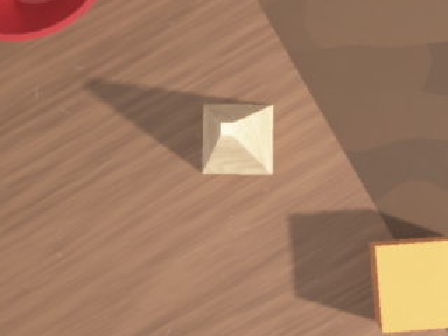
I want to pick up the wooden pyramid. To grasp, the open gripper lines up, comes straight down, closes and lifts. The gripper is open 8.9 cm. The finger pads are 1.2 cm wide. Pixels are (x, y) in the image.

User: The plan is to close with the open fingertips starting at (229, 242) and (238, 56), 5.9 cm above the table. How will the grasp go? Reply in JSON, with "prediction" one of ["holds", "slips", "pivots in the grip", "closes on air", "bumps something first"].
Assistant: {"prediction": "holds"}
